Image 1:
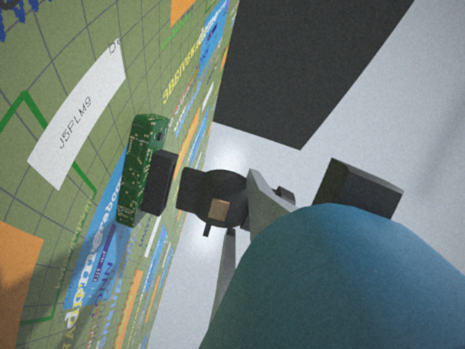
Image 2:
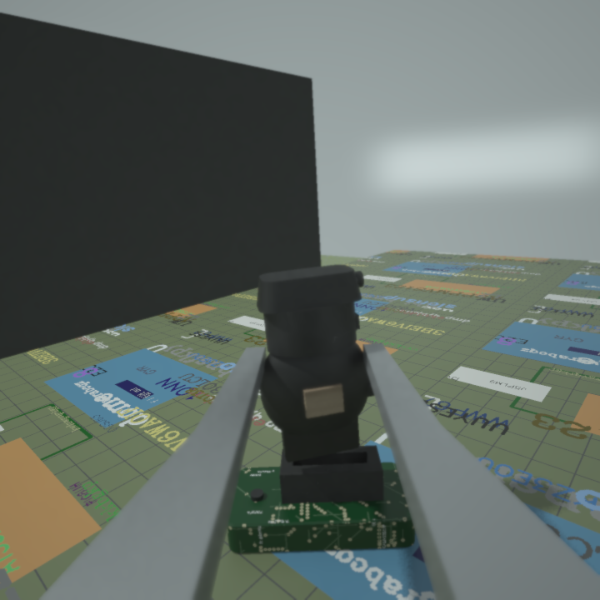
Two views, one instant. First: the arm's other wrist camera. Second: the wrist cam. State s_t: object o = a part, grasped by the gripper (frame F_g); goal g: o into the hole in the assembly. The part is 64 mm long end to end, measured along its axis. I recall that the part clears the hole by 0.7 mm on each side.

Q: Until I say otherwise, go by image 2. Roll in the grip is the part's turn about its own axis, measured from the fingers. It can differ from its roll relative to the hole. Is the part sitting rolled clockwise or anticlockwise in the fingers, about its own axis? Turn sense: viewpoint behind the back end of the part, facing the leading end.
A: Anticlockwise
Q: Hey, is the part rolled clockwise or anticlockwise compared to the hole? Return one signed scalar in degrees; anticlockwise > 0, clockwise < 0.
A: 13
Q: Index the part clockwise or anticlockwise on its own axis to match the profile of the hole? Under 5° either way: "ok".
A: Clockwise
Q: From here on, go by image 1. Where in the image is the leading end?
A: [179, 187]
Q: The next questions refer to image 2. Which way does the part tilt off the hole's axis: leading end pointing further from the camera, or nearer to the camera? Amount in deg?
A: 0°
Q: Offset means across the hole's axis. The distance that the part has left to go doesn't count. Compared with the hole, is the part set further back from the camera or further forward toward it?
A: Further forward
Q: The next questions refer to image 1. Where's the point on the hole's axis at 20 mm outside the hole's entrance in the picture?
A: [200, 195]
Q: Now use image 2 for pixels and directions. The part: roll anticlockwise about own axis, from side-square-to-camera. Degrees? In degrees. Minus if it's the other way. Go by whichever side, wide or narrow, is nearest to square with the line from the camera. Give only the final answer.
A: 12
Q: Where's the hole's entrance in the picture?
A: [330, 458]
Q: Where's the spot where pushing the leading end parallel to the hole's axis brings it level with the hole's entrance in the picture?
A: [322, 468]
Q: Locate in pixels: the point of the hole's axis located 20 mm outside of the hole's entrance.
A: [327, 409]
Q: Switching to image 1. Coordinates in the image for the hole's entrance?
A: [169, 185]
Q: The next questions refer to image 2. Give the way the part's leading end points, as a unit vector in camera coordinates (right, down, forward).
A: [0.09, 0.96, 0.25]
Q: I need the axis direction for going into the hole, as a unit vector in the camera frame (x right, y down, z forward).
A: [0.06, 0.97, 0.25]
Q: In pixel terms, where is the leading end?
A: [321, 451]
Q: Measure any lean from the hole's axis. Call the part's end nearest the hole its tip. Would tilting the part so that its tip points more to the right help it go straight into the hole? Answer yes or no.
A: no
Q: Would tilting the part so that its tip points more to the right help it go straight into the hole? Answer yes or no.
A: no
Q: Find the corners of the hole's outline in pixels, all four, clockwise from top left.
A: [292, 454], [366, 451], [369, 462], [292, 466]
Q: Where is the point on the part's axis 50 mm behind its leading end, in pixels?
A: [309, 314]
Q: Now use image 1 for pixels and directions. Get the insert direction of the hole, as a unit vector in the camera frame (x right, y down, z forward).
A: [-0.95, -0.30, -0.06]
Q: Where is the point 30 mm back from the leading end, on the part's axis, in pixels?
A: [229, 202]
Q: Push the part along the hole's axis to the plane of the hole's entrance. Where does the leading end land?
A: [167, 184]
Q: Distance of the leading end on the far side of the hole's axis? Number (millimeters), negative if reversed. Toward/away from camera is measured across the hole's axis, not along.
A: -6
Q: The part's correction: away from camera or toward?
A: Away from the camera.
